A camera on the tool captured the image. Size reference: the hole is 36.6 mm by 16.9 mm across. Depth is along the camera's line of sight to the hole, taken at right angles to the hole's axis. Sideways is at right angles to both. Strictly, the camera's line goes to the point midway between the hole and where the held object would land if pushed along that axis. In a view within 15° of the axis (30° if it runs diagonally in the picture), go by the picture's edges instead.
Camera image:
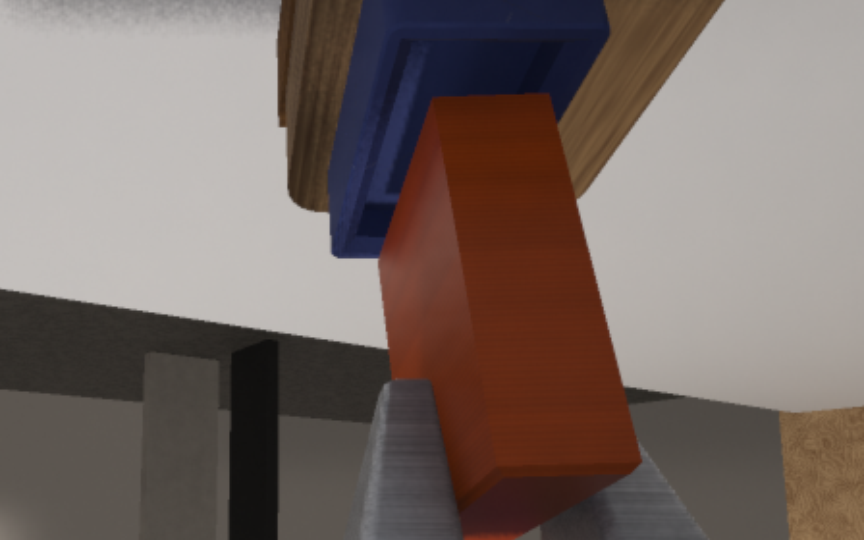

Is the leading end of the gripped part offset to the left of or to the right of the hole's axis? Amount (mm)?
0 mm
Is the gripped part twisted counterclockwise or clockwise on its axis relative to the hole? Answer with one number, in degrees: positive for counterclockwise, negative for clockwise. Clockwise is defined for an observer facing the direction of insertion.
+1
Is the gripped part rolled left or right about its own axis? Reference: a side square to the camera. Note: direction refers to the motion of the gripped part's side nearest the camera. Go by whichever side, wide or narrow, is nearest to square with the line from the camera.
right
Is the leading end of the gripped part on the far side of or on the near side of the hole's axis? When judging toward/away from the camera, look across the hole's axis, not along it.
far side
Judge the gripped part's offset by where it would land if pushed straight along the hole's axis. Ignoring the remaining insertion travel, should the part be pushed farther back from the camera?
No.
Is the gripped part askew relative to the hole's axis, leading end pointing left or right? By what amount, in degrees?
2° left
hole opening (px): x=442, y=167
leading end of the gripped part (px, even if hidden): x=448, y=185
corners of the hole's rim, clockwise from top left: x=414, y=53, x=567, y=54, x=463, y=248, x=356, y=246
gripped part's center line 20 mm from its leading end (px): x=471, y=315
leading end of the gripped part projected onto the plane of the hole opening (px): x=447, y=176
